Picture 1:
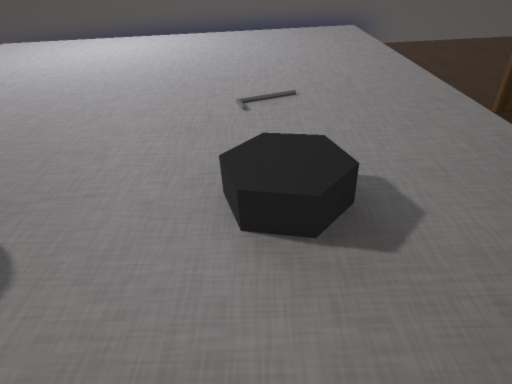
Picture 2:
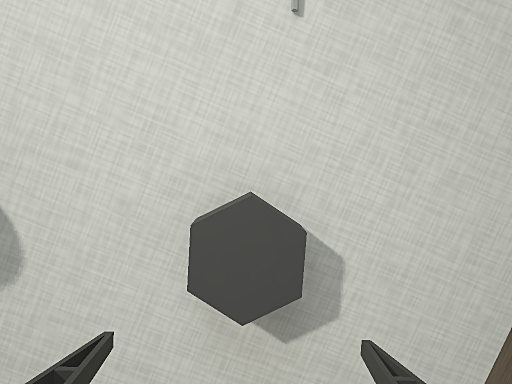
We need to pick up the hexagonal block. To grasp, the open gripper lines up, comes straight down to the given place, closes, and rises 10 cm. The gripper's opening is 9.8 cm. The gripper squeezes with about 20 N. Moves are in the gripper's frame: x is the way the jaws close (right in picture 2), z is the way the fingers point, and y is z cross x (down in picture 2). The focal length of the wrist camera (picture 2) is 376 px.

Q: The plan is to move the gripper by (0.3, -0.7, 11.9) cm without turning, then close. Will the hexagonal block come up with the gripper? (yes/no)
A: yes

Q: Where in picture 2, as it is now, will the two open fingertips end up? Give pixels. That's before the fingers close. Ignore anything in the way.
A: (177, 249) and (315, 254)

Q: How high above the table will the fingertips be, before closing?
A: 1.5 cm
